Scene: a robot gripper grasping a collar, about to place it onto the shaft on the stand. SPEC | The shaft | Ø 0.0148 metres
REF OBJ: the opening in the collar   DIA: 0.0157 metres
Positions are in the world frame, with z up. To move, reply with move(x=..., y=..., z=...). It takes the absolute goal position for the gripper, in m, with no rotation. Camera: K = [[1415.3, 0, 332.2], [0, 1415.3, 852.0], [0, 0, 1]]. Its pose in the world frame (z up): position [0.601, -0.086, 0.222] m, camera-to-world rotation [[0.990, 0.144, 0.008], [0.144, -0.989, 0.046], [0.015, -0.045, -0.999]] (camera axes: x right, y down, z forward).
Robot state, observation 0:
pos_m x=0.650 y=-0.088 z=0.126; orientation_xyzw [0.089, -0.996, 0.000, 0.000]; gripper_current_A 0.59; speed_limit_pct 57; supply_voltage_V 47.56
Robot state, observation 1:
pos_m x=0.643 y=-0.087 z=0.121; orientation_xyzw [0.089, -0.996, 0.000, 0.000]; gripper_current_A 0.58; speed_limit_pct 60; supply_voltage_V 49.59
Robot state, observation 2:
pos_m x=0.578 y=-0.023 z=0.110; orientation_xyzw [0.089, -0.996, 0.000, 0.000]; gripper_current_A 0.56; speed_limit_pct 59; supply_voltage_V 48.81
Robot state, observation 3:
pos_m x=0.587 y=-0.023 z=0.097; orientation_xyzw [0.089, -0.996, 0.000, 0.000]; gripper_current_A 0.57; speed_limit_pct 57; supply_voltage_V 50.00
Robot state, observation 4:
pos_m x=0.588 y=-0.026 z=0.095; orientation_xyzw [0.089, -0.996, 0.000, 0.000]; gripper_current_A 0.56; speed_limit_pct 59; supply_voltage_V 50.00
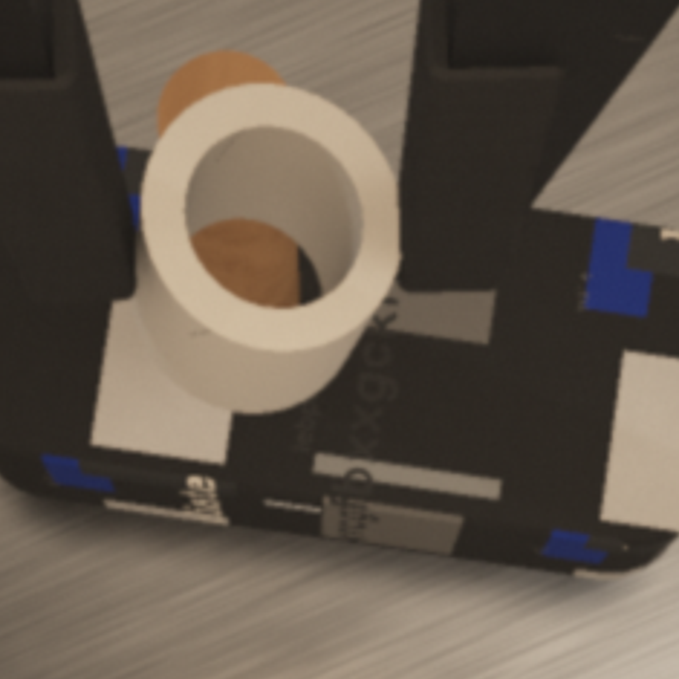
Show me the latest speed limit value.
59%

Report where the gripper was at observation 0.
x=0.650 y=-0.088 z=0.126
